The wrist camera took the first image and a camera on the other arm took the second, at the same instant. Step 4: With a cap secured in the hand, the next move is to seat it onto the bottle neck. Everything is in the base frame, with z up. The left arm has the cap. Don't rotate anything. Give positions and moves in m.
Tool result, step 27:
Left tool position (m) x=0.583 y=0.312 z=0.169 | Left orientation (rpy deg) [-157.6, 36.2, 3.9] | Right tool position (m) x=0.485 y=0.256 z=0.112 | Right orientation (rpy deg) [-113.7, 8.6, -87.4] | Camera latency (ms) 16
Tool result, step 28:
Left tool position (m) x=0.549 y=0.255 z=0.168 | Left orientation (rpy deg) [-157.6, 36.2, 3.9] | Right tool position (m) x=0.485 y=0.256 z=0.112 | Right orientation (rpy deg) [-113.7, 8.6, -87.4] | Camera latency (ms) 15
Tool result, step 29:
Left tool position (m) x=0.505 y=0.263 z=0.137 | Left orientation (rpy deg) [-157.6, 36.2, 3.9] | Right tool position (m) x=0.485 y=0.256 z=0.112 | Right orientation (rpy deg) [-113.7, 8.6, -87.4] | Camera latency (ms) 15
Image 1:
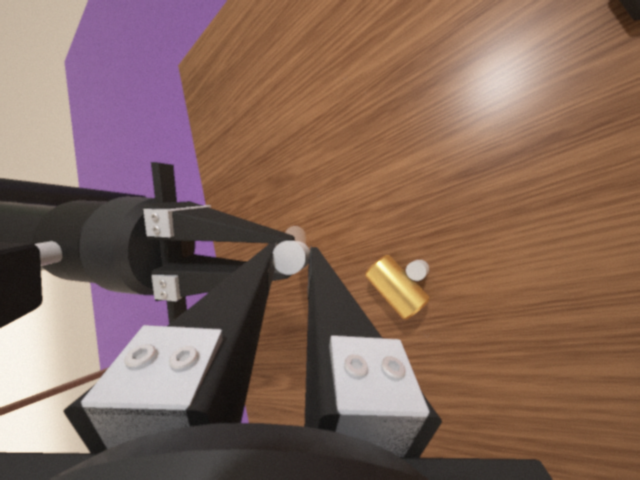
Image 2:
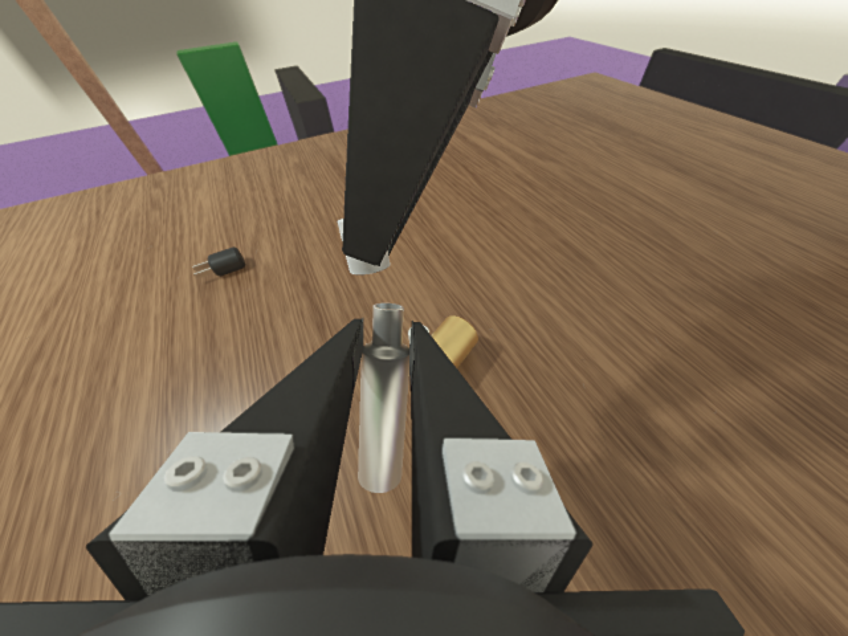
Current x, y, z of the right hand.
x=0.485 y=0.256 z=0.112
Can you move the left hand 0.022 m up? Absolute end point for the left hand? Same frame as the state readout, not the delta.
x=0.505 y=0.263 z=0.159
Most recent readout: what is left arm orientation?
[-157.6, 36.2, 3.9]
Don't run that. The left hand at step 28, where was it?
x=0.549 y=0.255 z=0.168
